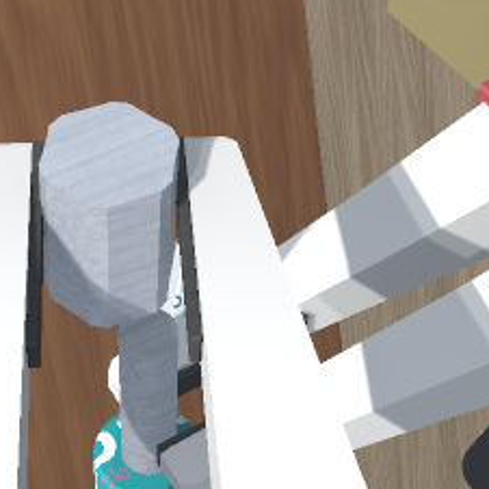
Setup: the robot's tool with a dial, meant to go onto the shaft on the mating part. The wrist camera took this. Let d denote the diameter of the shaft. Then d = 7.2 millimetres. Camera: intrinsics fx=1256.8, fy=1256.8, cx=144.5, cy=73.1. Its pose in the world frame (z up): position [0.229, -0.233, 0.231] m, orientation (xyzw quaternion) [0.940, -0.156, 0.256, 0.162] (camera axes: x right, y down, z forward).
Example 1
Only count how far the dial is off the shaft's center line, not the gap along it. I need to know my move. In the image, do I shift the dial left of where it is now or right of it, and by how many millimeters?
Right of it, 4.3 mm
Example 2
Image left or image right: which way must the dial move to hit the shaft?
Image right
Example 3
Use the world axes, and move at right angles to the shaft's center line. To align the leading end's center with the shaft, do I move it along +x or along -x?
+x
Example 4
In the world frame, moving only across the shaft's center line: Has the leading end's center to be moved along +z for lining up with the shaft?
yes
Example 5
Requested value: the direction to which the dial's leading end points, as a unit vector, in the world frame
[0.01, -0.91, -0.41]
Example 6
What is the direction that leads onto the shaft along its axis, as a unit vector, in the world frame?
[0.00, -0.93, -0.36]
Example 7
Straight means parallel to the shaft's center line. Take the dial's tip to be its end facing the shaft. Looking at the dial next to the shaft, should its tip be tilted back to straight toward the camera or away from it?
Its tip should be tilted back toward the camera.
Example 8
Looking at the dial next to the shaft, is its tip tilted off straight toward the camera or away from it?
Its tip is tilted off away from the camera.
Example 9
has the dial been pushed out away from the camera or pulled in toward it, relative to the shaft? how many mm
pushed out away from the camera, 2.7 mm
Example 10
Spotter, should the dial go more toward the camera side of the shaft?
Yes
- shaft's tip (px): (148, 331)
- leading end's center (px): (110, 274)
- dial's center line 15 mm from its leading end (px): (109, 189)
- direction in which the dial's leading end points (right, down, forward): [-0.01, 0.73, 0.69]
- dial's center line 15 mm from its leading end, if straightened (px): (107, 184)
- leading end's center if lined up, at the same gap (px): (148, 292)
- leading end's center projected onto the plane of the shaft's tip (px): (111, 313)
